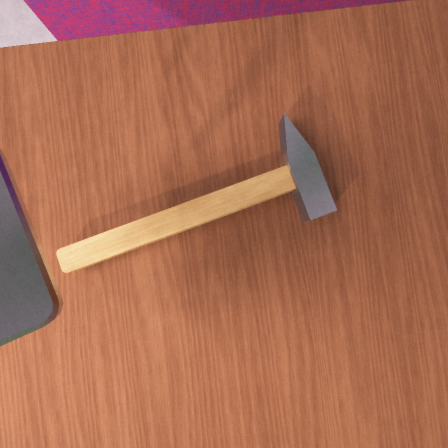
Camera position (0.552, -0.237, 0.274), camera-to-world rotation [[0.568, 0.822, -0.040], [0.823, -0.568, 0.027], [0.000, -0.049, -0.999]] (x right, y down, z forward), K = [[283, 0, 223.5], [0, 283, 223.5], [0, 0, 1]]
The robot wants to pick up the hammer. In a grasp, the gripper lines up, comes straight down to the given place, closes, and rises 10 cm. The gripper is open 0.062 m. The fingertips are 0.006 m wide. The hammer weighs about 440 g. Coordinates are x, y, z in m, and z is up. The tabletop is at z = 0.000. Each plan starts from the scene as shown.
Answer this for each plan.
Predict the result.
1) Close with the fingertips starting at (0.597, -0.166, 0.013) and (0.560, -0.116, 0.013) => It slips out as the fingers close.
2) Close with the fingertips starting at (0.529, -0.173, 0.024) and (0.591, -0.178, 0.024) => The fingers miss it, and close on air.
